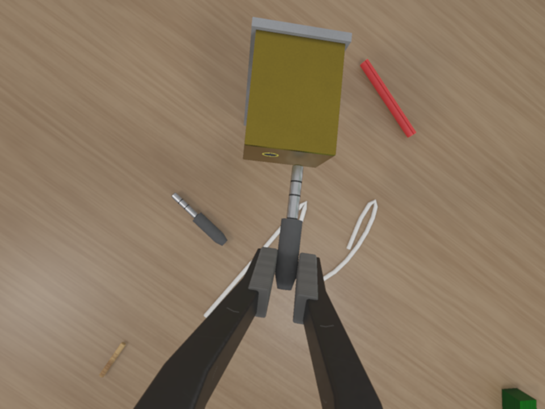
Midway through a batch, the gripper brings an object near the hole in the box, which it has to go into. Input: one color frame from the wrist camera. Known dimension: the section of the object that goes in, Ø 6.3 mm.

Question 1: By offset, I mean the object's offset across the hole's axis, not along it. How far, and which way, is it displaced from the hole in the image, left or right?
15.1 mm right

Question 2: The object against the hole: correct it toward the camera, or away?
toward the camera

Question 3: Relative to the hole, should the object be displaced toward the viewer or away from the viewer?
Toward the viewer

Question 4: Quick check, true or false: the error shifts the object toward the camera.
False

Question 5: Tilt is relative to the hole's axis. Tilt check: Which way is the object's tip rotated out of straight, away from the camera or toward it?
The tip is rotated 5.5° away from the camera.
